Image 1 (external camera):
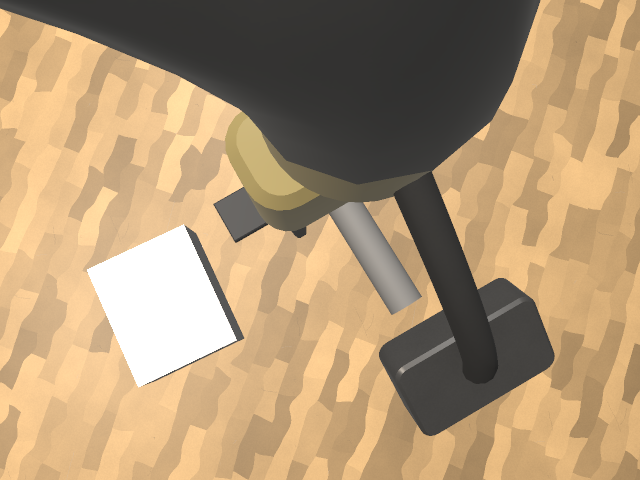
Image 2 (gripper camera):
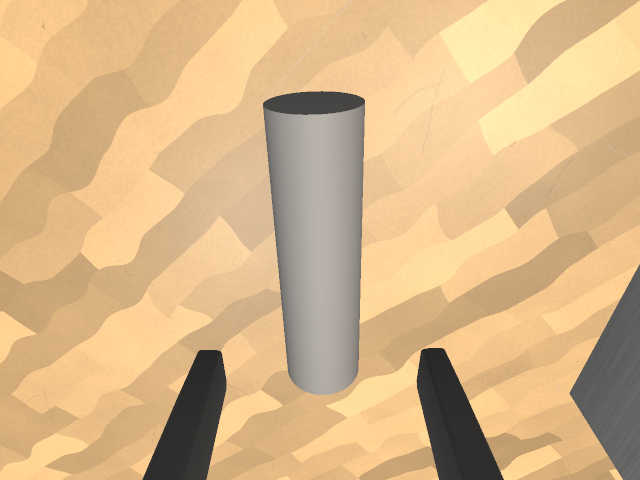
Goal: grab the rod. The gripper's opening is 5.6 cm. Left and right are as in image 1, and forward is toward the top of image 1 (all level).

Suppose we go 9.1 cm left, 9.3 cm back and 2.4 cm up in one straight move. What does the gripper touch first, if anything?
The rod
